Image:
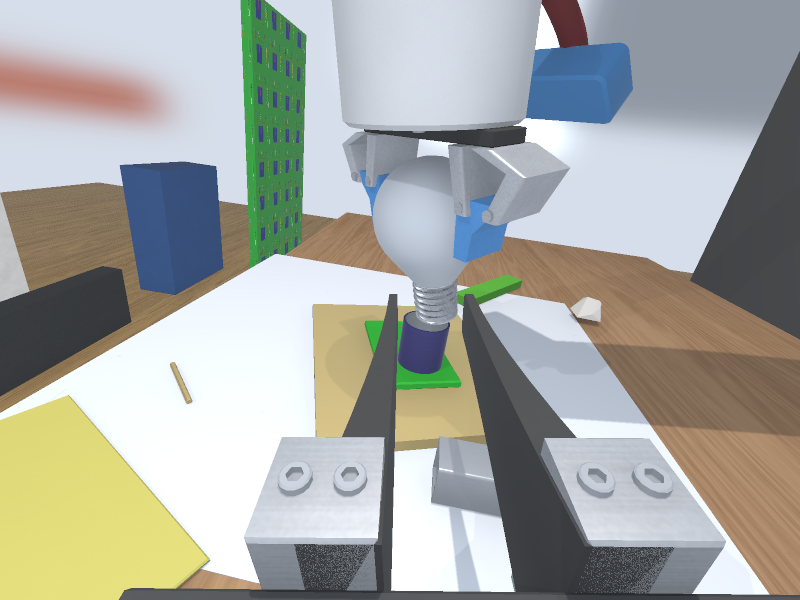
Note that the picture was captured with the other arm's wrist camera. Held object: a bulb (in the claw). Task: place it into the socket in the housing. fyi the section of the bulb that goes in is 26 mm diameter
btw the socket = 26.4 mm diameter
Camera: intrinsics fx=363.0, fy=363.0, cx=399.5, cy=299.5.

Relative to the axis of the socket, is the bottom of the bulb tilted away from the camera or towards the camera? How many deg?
11.0° away
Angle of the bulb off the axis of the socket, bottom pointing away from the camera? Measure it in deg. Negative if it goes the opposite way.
+11.0
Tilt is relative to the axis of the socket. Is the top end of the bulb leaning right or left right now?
Left
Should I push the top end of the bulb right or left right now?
Right
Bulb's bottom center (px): [436, 313]
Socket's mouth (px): [426, 320]
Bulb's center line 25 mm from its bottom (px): [434, 277]
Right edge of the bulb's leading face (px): [456, 313]
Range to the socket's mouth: 22.4 cm
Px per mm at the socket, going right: 1.6
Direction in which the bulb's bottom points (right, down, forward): [0.11, 0.84, 0.53]
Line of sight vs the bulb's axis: 55.2°
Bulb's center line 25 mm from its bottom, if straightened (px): [444, 274]
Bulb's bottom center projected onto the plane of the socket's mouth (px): [434, 322]
